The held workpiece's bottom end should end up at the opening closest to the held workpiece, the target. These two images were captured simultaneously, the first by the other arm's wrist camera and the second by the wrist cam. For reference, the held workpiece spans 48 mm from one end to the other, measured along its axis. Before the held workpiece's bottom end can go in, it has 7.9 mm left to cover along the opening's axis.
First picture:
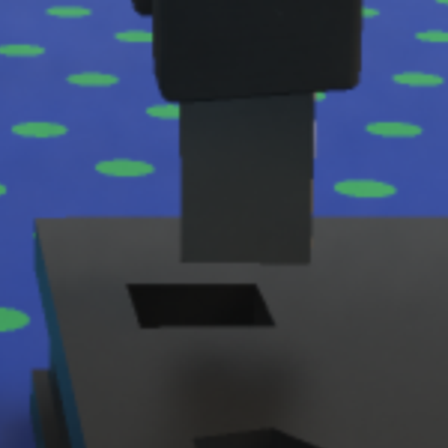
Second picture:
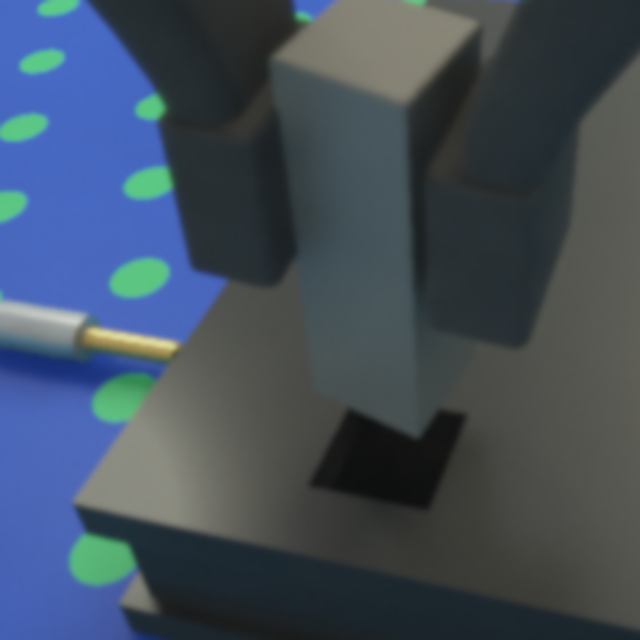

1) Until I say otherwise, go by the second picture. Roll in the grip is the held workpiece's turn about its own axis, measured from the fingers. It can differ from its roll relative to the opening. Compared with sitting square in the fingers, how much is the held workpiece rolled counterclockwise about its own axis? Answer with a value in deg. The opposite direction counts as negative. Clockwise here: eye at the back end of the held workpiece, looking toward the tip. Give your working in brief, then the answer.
Across its tip, its midline runs from (346, 351) to (448, 396)
Square in the fingers, that would run from (341, 359) to (452, 387)
So it's rolled about 11° clockwise
=> -11

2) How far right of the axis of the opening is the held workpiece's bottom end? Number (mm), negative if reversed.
2.4

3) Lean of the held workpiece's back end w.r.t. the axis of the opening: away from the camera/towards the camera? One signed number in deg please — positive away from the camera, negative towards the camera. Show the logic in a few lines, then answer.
Tip at (396, 373)
30 mm back along its center line: (385, 187)
If it were straight, that would be at (359, 168)
The difference has a component of 21.3 px towards the camera
At about 5.58 px/mm, that's 21.3 / 5.58 = 3.8 mm
Its back end leans asin(3.8 / 30) = 7° that way, so its tip points away from the camera
=> -7

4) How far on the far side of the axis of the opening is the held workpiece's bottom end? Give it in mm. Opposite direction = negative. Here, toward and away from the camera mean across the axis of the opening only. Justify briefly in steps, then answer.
The second picture: tip at (396, 373), opening at (389, 449)
The first picture: tip at (248, 237), opening at (199, 305)
Let g be the gap along the axis, d the offset away from the second picture's camera, and s the offset to the right in the second picture
s ≈ 2.4 mm
In the second picture it looks 8.5 mm out along the axis: 0.67 g + 0.74 d - 0.01 s = 8.5
In the first picture it looks 7.7 mm out along the axis: 0.95 g + 0.19 d - 0.26 s = 7.7
Solving: g = 7.9 mm, d = 4.4 mm
=> 4.4

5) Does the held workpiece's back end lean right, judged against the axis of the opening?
yes

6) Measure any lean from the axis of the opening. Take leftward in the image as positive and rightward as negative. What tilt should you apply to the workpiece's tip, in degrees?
-4°

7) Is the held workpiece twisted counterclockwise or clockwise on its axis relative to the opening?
clockwise
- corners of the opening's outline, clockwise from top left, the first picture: (125, 284), (255, 283), (277, 327), (140, 327)
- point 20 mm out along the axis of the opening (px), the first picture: (209, 129)
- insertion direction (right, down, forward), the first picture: [-0.01, 0.89, 0.45]
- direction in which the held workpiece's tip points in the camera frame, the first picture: [0.07, 0.83, 0.56]
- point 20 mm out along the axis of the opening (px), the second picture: (366, 327)
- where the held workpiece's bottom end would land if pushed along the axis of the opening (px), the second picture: (404, 418)
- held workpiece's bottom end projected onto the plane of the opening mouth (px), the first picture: (243, 305)

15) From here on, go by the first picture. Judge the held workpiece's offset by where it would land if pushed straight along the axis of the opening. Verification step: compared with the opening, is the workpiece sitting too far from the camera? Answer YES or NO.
YES

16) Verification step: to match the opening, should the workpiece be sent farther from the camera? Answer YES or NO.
NO
